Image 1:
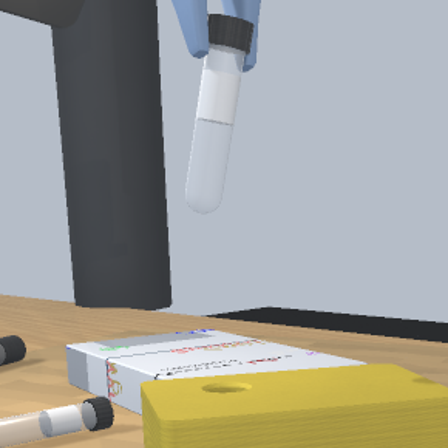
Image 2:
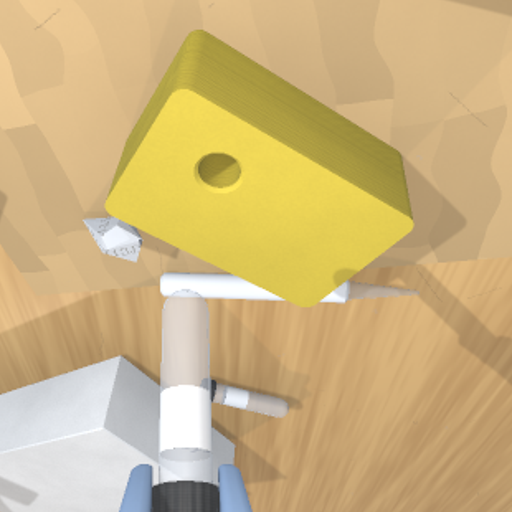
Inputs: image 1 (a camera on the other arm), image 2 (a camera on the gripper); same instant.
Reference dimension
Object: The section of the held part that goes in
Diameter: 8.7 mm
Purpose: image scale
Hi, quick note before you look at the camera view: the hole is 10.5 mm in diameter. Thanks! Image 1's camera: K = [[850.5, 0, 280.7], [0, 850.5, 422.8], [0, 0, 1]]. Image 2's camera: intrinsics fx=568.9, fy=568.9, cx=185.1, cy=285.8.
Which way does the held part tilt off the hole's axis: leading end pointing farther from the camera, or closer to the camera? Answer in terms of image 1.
farther

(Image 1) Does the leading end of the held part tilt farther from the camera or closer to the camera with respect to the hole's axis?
farther

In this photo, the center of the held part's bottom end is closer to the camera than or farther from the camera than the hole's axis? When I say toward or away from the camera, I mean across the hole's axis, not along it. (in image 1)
farther

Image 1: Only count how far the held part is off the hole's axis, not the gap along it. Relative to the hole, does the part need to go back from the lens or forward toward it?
Forward toward the lens, 1.2 mm.
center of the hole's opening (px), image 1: (226, 387)
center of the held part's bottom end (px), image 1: (200, 213)
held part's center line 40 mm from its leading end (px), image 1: (228, 30)
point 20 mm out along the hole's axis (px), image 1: (223, 305)
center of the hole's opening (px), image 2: (218, 173)
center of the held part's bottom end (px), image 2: (185, 293)
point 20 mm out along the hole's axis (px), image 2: (210, 230)
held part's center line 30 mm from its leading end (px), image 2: (185, 449)
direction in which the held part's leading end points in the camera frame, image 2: [0.00, -0.85, 0.52]
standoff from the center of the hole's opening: 41.6 mm
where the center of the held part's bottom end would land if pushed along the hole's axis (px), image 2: (208, 160)
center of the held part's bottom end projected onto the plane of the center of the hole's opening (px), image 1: (208, 387)
